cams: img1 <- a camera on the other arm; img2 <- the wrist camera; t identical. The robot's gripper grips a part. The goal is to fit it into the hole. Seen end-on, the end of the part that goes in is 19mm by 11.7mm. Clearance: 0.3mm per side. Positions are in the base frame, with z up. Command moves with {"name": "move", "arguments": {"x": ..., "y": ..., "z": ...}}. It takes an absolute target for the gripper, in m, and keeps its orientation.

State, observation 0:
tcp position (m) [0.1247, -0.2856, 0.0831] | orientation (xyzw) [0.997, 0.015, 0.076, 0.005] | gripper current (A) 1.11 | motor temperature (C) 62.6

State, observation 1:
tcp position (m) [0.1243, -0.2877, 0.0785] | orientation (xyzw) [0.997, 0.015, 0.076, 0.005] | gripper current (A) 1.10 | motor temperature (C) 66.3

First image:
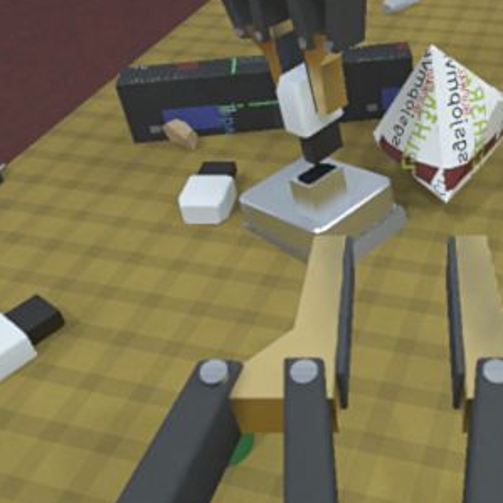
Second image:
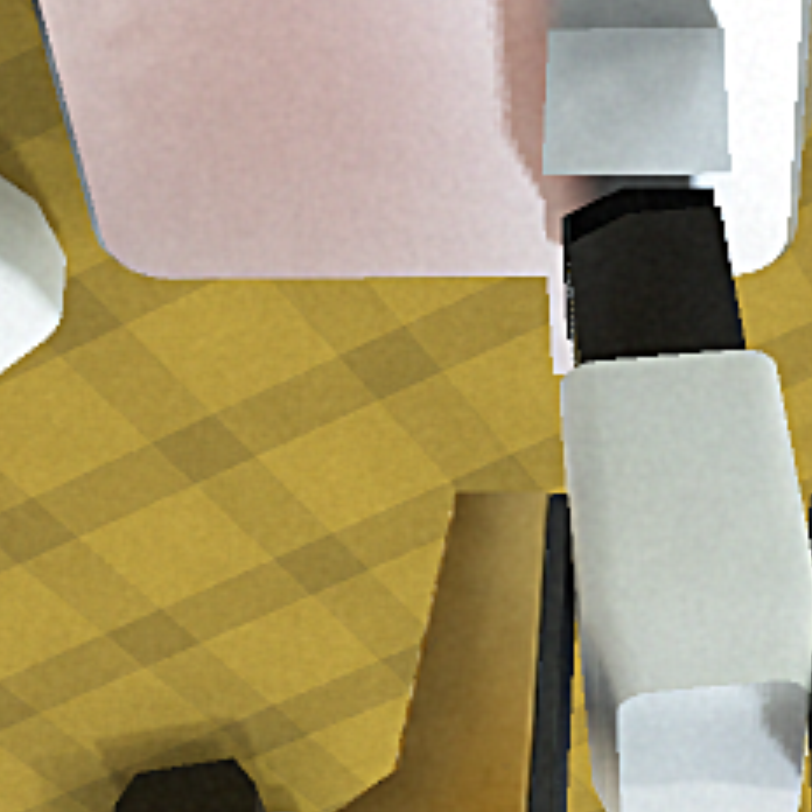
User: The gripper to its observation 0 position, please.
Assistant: {"name": "move", "arguments": {"x": 0.1247, "y": -0.2856, "z": 0.0831}}
